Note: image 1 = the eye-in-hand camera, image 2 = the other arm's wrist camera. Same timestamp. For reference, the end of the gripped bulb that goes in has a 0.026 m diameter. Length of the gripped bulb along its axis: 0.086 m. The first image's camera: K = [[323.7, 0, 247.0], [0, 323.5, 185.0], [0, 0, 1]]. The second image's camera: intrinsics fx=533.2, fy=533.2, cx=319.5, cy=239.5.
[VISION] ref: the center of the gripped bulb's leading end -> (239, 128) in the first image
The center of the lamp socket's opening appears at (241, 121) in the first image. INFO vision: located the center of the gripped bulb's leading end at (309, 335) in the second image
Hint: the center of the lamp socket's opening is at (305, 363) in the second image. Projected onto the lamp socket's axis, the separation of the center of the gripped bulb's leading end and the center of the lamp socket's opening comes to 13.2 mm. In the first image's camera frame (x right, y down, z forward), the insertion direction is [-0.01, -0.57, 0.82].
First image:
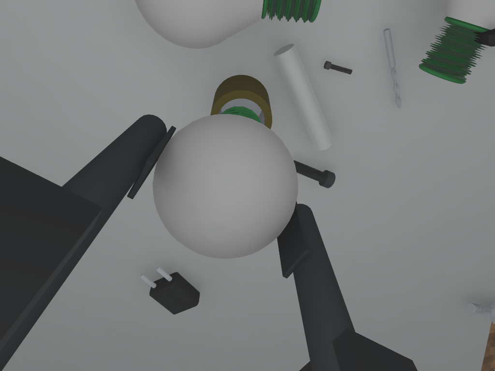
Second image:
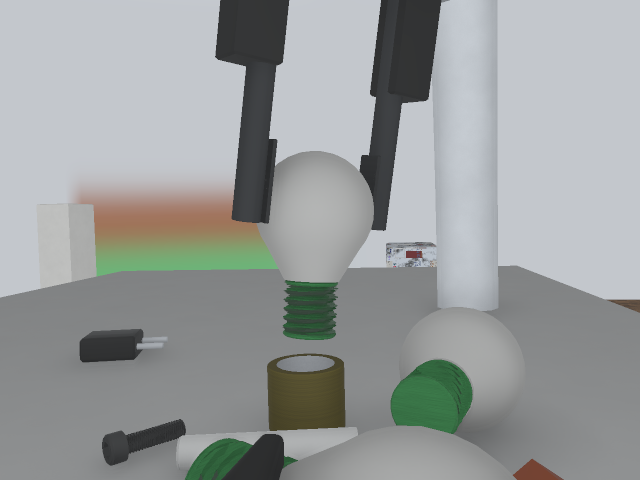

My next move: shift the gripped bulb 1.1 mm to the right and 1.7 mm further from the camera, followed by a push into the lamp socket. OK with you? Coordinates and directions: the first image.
Not yet. Swing the gripped bulb's tail end 4° to the right and 2° further from the camera, pivoting on its leading end. Then make that move, and slide it straight in.
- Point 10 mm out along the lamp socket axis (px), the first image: (241, 128)
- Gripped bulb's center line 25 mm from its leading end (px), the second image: (311, 282)
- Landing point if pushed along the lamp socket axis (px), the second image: (309, 363)
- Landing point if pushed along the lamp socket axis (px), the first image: (239, 118)
